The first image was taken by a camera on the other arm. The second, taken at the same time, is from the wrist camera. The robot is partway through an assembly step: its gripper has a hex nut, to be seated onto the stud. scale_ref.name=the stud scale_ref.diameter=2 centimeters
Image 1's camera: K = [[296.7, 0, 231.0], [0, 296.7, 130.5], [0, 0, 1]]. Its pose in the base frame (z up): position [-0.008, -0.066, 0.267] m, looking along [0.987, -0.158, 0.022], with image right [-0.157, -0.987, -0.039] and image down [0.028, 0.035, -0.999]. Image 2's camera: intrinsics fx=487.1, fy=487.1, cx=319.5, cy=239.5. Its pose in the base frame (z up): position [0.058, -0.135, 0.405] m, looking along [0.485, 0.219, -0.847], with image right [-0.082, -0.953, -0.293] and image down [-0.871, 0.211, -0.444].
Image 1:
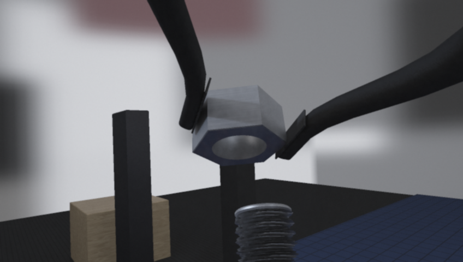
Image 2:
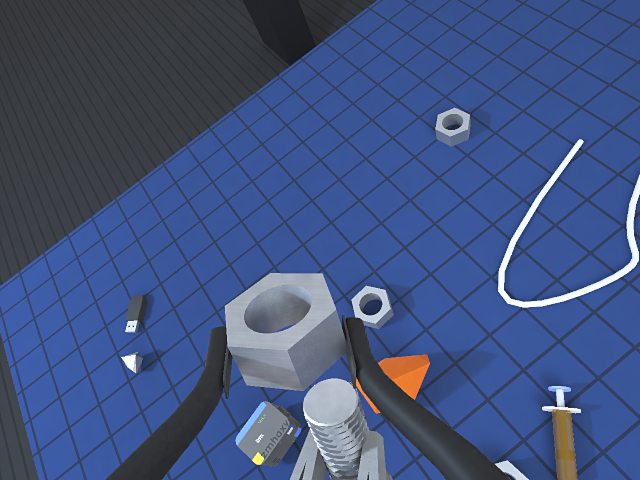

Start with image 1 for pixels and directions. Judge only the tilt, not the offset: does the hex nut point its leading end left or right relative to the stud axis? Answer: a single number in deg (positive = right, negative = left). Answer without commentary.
0
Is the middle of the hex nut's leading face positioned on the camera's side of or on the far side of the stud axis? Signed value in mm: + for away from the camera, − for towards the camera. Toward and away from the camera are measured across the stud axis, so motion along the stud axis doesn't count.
0.8
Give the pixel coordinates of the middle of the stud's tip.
[262, 210]
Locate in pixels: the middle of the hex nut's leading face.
[239, 148]
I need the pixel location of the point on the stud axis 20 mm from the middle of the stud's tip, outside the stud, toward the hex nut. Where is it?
[257, 156]
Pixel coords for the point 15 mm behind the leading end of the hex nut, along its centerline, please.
[237, 115]
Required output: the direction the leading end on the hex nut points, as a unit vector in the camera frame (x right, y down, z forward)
[0.05, 0.87, -0.49]
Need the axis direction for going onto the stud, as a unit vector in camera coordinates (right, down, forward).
[0.05, 0.87, -0.49]
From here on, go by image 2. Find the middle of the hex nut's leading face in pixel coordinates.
[293, 347]
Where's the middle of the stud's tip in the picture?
[329, 400]
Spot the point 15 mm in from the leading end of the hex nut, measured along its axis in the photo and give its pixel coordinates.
[279, 312]
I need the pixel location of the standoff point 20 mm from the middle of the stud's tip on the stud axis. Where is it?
[315, 359]
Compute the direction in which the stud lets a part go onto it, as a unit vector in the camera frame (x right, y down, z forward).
[0.24, 0.81, 0.53]
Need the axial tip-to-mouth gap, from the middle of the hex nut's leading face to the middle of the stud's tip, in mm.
24.5 mm
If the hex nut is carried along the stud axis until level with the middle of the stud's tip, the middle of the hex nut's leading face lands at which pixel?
[312, 396]
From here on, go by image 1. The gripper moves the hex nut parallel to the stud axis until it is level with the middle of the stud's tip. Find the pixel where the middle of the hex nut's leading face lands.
[243, 212]
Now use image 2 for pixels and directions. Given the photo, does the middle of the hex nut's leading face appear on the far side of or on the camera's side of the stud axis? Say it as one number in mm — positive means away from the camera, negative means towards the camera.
4.1
